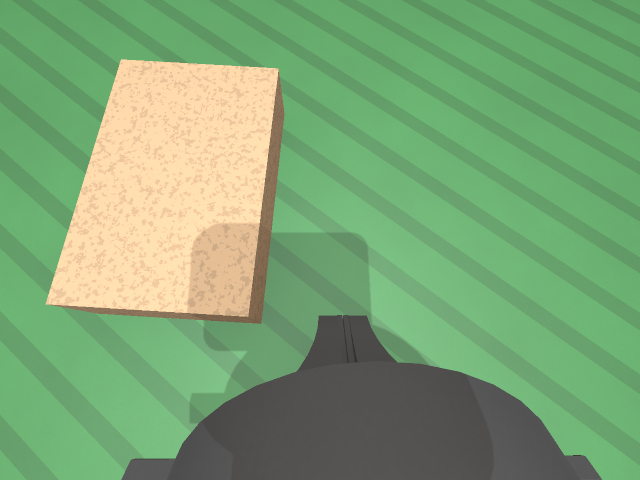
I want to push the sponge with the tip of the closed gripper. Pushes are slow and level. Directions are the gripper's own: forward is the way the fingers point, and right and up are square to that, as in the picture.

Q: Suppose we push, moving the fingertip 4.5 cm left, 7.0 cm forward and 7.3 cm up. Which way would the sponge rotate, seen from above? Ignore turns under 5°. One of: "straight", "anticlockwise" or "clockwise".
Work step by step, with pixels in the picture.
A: The push goes from (342, 319) to (239, 94).
In the picture, it goes mostly up.
The center of mass is at (189, 189).
The push's line passes right of the center of mass.
Pushing up, right of the center of mass, turns it counterclockwise.
Answer: anticlockwise

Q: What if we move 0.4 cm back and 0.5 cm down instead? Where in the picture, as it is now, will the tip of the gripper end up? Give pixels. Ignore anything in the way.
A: (342, 336)

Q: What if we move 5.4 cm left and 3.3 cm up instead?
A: (180, 237)

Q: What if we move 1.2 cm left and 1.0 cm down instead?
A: (309, 339)

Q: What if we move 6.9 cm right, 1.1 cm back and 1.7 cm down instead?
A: (531, 375)
